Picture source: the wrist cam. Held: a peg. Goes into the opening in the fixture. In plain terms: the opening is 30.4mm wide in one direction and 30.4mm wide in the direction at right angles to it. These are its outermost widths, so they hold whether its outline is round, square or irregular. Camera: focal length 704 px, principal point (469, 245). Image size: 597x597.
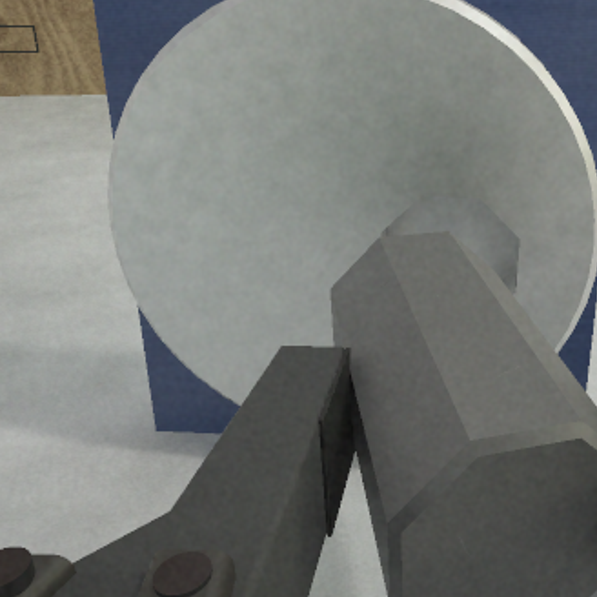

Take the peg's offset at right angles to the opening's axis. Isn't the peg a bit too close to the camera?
Yes
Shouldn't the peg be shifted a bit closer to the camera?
No
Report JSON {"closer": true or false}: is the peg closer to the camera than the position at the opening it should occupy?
{"closer": true}
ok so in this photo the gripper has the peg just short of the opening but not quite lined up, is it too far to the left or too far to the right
too far to the left
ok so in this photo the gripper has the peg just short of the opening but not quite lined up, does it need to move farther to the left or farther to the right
farther to the right
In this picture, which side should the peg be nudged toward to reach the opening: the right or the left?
It should be nudged toward the right.
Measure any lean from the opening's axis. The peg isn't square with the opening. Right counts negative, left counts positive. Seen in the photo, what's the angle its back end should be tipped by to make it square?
18°
